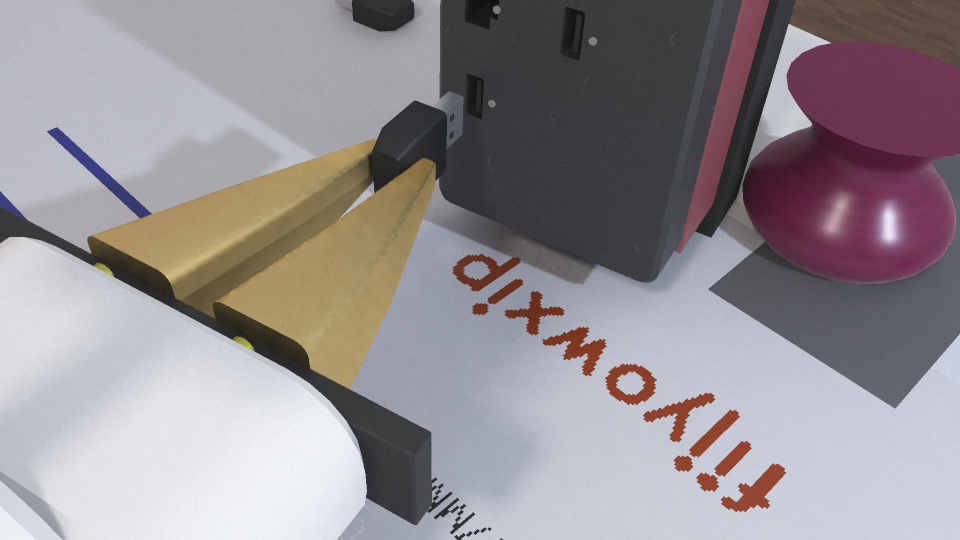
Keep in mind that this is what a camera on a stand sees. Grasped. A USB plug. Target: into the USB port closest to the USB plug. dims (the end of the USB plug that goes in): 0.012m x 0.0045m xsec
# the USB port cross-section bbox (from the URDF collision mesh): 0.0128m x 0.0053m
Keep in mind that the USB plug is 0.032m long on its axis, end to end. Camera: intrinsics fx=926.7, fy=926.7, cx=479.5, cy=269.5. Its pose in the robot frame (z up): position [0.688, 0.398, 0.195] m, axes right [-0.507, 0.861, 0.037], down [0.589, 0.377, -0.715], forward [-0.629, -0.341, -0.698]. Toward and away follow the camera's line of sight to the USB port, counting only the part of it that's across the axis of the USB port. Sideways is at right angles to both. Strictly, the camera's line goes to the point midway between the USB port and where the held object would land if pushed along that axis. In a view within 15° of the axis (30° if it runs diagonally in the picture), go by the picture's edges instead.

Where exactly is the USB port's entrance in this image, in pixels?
[474, 96]
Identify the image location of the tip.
[456, 112]
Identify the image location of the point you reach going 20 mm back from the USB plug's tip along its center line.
[413, 152]
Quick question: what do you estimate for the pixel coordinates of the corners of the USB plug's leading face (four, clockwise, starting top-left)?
[448, 90], [463, 96], [462, 134], [448, 129]
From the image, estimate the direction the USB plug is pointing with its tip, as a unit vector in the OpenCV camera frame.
[0.51, -0.59, 0.63]
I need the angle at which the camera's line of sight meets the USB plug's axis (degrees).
45
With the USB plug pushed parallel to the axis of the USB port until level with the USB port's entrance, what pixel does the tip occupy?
[473, 96]
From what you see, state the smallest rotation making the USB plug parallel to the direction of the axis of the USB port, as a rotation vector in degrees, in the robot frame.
[0, 0, 0]
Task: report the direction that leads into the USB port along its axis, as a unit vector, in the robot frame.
[-1.00, 0.00, 0.00]
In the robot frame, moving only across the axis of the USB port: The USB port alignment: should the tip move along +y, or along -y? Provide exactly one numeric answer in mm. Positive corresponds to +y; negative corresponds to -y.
0
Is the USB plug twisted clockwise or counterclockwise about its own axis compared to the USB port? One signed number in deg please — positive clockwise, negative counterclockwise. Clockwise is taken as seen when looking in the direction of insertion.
0
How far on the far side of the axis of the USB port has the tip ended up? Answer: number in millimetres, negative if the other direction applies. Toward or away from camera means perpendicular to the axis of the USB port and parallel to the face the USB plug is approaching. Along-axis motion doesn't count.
0
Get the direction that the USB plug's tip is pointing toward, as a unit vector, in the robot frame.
[-1.00, 0.01, 0.00]
